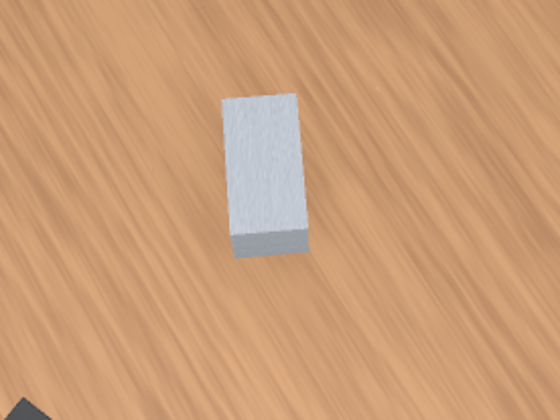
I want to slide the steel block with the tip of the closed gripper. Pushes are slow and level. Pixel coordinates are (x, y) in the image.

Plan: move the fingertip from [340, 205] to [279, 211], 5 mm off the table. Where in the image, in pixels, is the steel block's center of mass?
[265, 176]

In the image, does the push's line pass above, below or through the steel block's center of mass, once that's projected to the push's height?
Below it

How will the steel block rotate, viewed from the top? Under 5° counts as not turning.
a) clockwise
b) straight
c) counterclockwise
a
